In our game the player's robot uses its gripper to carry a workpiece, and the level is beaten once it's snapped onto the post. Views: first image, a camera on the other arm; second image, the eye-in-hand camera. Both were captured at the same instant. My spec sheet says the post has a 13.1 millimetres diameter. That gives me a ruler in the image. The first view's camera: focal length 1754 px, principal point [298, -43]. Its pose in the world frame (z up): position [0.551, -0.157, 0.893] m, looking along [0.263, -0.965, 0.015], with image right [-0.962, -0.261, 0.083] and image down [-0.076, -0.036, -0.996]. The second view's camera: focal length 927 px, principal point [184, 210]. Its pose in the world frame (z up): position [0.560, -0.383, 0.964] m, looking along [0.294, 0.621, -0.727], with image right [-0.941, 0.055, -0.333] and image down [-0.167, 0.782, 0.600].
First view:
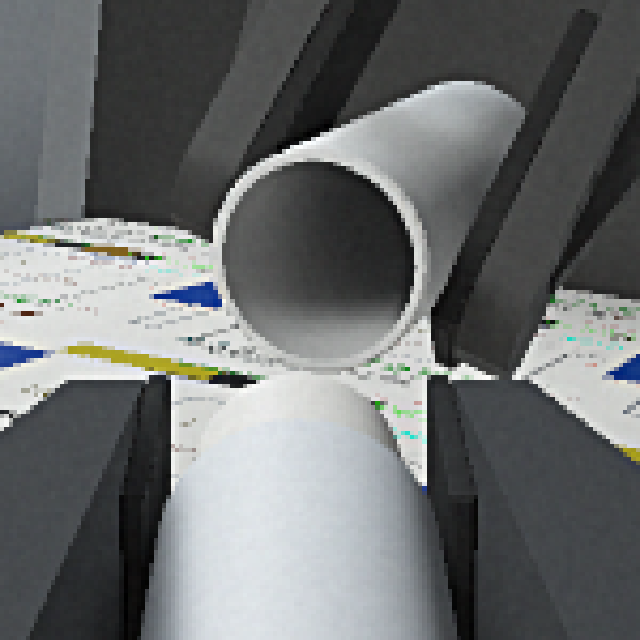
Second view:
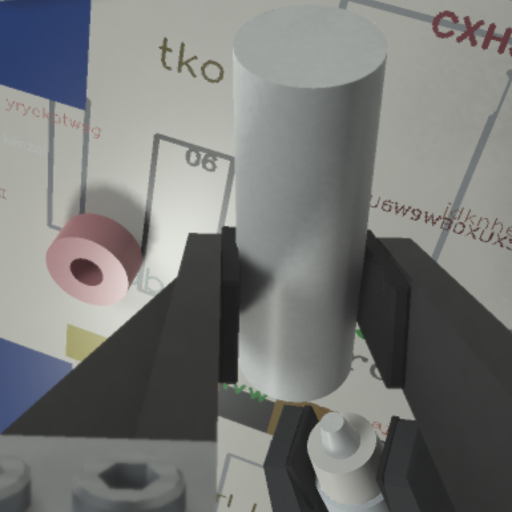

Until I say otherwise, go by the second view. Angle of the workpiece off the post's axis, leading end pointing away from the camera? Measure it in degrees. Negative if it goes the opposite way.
5

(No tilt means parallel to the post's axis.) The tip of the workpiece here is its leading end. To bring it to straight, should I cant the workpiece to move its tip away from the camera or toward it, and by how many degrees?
Tip toward the camera, 5°

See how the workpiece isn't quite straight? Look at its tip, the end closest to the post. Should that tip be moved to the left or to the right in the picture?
Right

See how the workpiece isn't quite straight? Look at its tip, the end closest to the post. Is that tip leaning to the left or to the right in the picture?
Left

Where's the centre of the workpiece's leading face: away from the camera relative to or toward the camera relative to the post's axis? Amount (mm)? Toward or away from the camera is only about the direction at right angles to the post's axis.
toward, 3.4 mm
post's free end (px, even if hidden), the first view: [298, 429]
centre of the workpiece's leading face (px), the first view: [316, 260]
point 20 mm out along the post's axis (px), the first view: [298, 315]
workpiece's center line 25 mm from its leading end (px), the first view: [398, 206]
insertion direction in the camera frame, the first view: [0.00, 0.14, -0.99]
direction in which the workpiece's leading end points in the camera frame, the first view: [-0.29, 0.02, -0.96]
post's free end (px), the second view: [332, 422]
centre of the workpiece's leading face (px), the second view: [294, 356]
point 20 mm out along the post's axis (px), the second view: [297, 348]
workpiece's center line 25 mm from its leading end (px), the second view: [300, 233]
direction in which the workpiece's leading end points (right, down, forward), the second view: [0.05, 0.74, 0.67]
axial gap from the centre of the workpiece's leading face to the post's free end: 22.6 mm
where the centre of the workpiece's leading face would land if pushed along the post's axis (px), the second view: [334, 440]
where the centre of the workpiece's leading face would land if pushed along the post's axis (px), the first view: [320, 378]

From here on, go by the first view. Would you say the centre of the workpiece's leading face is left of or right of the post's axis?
right

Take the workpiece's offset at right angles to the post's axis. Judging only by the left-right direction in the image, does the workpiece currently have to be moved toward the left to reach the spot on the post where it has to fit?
Yes

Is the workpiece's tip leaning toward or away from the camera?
It's leaning toward the camera.

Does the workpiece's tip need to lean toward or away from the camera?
It needs to lean away from the camera.
